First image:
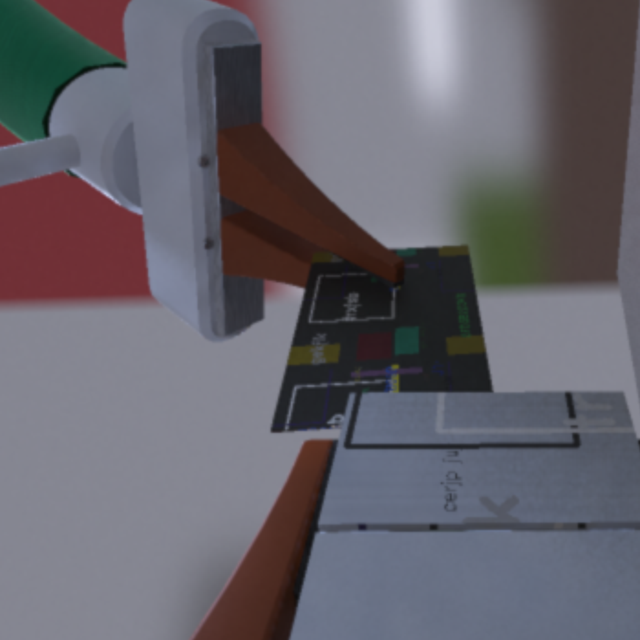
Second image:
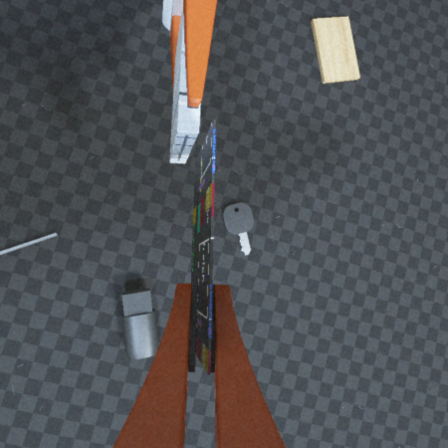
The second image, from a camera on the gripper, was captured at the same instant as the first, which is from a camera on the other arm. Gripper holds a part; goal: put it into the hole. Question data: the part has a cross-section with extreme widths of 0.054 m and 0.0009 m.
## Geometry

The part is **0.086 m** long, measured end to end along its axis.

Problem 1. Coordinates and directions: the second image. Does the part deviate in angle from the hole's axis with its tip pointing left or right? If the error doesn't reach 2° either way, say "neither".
neither
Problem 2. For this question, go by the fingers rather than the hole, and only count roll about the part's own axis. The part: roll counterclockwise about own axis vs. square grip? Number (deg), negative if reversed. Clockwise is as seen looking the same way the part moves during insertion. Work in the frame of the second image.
-8
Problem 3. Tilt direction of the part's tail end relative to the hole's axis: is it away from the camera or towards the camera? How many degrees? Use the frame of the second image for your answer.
Towards, 5°
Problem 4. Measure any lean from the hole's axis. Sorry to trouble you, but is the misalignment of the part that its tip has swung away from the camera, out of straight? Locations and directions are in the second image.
Yes
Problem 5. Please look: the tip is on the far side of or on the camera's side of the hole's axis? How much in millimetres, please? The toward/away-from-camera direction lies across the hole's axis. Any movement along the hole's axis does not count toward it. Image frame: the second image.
Camera's side, 23.4 mm
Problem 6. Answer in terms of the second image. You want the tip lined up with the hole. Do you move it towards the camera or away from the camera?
Away
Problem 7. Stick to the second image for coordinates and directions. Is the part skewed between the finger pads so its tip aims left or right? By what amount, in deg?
0°
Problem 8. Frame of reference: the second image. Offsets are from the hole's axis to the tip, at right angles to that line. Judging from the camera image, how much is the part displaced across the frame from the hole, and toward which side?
10.1 mm toward the right
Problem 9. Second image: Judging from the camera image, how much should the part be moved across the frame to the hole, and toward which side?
10.1 mm toward the left
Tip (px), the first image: x=385, y=423
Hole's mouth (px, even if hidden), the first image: x=487, y=406
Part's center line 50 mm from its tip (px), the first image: x=389, y=306
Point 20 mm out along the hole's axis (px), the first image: x=485, y=352
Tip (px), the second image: x=203, y=144
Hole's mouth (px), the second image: x=181, y=150
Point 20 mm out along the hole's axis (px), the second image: x=179, y=189
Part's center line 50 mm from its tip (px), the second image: x=200, y=260
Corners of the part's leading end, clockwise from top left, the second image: x=212, y=120, x=215, y=120, x=197, y=161, x=195, y=161
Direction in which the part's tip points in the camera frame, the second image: [0.03, -0.97, 0.23]
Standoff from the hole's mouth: 2.6 mm
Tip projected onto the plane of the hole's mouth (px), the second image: x=204, y=138
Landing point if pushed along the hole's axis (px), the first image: x=384, y=431
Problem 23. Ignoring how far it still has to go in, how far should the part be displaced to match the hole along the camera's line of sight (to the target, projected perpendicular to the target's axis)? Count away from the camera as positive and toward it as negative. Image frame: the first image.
-9.8 mm
